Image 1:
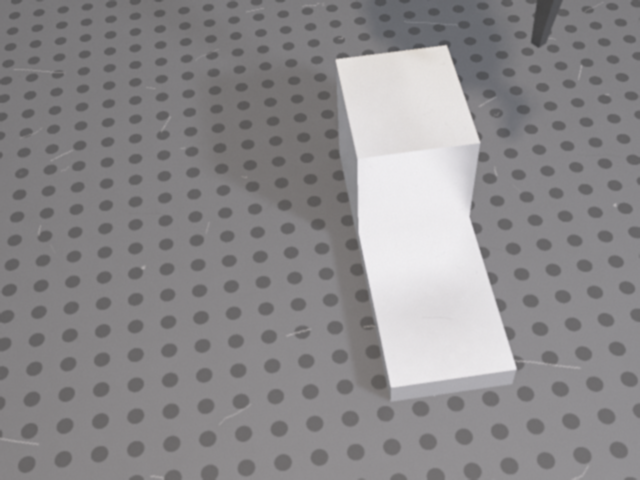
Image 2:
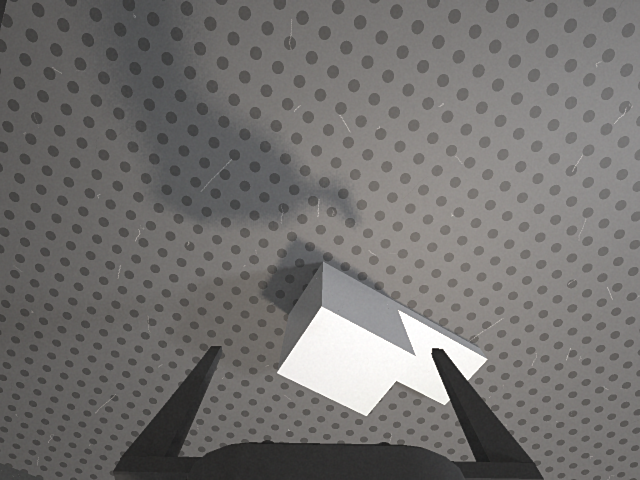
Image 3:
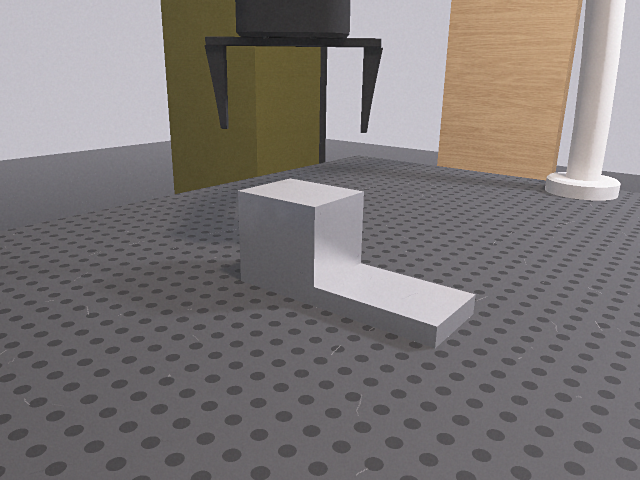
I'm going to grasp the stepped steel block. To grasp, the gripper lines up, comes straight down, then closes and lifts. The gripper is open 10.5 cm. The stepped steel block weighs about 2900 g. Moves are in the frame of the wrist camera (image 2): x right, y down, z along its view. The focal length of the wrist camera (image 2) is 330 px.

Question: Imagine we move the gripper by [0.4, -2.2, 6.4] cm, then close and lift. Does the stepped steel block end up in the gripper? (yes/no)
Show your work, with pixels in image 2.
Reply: Open fingertips: [254, 286] and [405, 287]
Their height above the table: 4.1 cm
Way in: clear.
The fingers overlap it by 2.9 cm from their tips.
They meet a corner or a slope.
That's too steep for friction to hold.
Answer: no

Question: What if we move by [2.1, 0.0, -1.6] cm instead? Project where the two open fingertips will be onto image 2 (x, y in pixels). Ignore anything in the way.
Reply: [258, 360] and [490, 362]

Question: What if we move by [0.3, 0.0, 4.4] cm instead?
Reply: [247, 326] and [412, 327]

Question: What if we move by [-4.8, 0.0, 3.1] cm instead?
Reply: [156, 331] and [332, 333]

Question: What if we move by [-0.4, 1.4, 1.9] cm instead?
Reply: [225, 363] and [413, 365]
